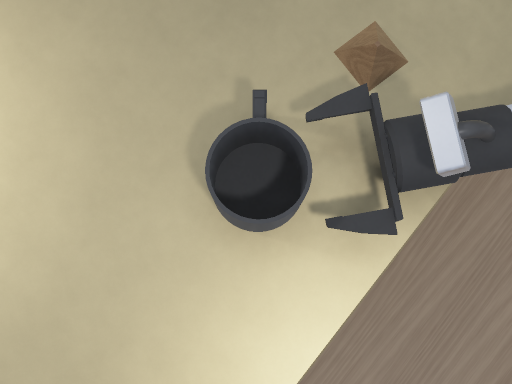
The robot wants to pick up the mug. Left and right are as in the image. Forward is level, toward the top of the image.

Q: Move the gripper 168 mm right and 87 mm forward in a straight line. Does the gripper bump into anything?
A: No.
